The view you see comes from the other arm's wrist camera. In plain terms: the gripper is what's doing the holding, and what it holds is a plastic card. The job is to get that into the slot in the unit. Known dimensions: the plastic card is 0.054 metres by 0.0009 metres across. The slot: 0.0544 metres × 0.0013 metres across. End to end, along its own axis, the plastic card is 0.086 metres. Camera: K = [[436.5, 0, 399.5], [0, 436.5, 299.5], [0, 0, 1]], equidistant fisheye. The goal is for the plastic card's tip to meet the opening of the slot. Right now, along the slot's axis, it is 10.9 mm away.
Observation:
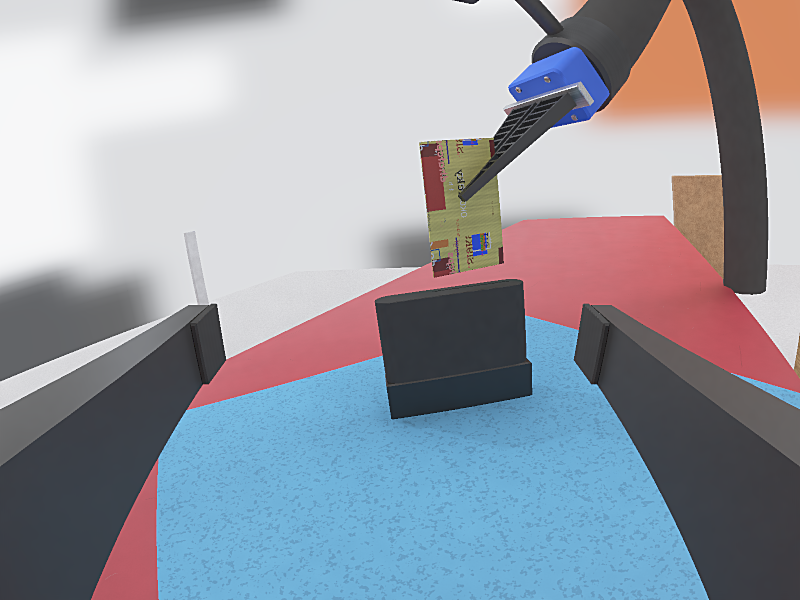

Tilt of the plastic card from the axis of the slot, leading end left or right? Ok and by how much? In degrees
1 degree left
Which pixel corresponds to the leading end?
x=470, y=270
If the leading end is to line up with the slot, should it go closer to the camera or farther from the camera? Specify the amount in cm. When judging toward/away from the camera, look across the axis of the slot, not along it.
Can't tell exactly from this view: probably between 0.80 cm closer and 0.50 cm farther. A closer look or another angle would help.
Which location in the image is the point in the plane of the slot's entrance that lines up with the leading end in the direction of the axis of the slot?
x=471, y=286
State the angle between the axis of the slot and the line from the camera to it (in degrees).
77
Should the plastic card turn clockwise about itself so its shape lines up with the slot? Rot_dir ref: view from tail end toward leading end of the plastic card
yes
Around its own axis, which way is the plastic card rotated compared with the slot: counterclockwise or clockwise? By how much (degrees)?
16 degrees counterclockwise
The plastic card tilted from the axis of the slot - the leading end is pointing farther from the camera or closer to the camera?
farther
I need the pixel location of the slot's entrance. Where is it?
x=471, y=286
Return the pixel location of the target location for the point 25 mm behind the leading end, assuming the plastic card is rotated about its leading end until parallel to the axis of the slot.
x=466, y=232
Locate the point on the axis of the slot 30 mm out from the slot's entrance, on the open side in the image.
x=467, y=241
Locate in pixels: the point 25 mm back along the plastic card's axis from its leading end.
x=467, y=233
